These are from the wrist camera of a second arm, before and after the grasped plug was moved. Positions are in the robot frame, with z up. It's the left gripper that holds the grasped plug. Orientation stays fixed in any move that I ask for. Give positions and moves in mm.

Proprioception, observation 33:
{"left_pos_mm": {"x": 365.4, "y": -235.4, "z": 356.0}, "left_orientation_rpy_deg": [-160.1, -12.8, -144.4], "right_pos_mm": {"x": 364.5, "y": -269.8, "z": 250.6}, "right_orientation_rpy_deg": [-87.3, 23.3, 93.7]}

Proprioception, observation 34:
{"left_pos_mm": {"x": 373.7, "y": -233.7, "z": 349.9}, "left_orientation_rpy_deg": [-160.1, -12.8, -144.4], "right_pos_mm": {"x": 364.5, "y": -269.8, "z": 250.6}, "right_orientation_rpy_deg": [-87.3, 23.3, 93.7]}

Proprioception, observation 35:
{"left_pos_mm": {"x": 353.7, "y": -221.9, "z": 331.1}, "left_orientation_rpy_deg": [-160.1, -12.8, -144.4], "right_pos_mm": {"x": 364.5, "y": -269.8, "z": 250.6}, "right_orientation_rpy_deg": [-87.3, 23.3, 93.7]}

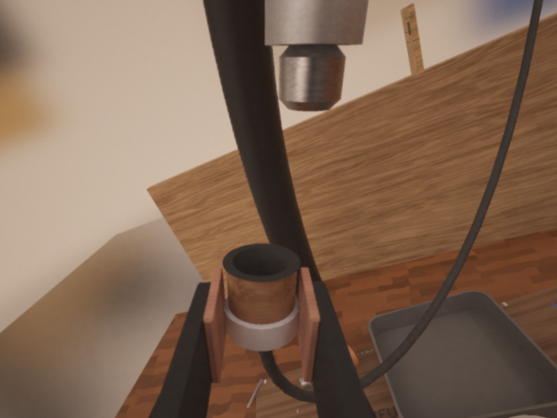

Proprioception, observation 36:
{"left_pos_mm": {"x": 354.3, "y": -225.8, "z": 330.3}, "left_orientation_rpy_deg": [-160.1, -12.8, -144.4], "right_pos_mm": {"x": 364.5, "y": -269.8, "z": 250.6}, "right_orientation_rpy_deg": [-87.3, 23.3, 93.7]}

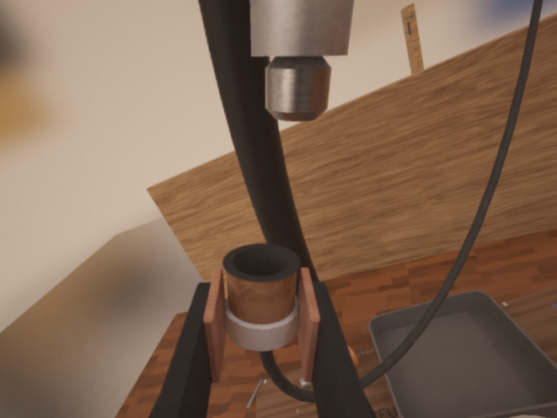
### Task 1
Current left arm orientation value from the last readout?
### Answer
[-160.1, -12.8, -144.4]
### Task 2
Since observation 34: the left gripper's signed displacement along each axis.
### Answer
{"x": -19.4, "y": 7.9, "z": -19.6}
